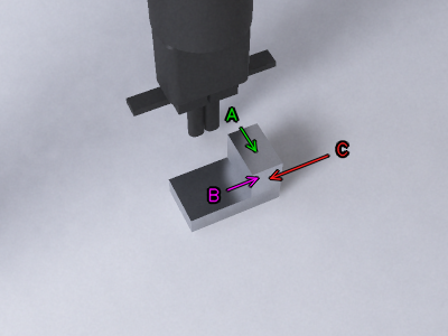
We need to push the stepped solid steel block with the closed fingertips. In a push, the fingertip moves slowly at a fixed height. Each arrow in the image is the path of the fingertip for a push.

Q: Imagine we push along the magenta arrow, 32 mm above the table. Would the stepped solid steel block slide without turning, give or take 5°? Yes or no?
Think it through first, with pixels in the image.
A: The push goes from (227, 190) to (257, 178).
In the image, it goes mostly right.
The center of mass is at (235, 177). Projected to the push's height, it's at (235, 165).
The push's line passes below the center of mass.
Pushing right, below the center of mass, turns it counterclockwise.
Answer: No
